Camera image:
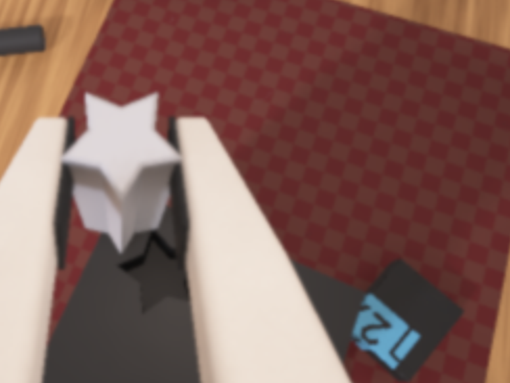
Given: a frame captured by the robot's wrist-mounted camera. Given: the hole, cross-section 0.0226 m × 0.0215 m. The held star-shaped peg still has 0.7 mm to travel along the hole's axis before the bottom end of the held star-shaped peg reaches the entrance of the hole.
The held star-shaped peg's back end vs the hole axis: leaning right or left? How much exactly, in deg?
3 degrees right

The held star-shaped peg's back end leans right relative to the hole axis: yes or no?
yes

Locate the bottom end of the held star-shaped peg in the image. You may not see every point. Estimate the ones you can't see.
[121, 216]

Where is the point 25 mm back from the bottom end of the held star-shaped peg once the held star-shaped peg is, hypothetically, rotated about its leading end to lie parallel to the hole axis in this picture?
[115, 191]

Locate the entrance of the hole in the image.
[161, 270]

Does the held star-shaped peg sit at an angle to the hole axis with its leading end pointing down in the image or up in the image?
up

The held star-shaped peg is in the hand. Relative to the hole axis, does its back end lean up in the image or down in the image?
down

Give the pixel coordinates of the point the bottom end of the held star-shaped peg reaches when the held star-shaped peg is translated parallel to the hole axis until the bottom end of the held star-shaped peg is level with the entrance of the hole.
[121, 217]

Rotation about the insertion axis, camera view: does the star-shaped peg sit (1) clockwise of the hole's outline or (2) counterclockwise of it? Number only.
2

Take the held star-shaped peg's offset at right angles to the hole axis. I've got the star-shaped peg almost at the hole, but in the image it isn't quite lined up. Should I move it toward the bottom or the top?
bottom

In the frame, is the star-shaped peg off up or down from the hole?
up
